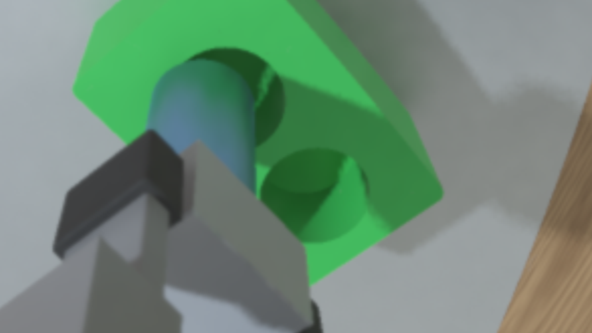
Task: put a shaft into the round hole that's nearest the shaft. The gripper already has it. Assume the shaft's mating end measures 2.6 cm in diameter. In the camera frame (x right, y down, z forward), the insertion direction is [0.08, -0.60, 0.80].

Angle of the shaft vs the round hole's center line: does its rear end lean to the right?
No
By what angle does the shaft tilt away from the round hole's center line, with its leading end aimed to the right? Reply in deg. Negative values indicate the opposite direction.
1.6
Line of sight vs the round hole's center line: 25.1°
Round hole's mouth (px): x=225, y=102
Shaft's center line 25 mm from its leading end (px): x=198, y=157
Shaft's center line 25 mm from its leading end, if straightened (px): x=201, y=153
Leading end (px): x=202, y=106
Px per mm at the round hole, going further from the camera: 3.5
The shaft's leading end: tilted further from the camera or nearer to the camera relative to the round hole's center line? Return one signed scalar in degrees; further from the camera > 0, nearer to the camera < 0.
-2.0
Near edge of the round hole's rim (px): x=225, y=47
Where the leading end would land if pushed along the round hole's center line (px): x=202, y=97
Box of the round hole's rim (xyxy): [166, 47, 285, 154]
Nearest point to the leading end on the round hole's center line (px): x=226, y=111
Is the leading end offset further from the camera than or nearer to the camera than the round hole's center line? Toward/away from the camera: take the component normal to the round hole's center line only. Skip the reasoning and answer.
Nearer
